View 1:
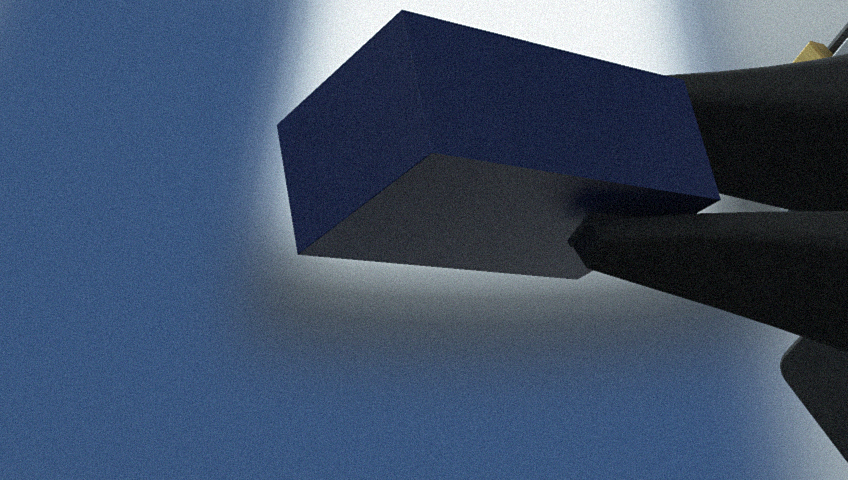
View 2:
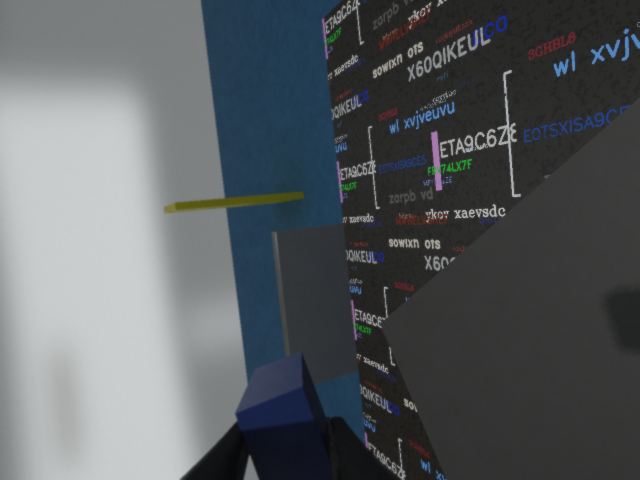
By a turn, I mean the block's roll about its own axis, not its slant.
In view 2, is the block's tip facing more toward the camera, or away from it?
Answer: away
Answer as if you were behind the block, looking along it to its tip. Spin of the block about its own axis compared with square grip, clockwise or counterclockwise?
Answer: counterclockwise
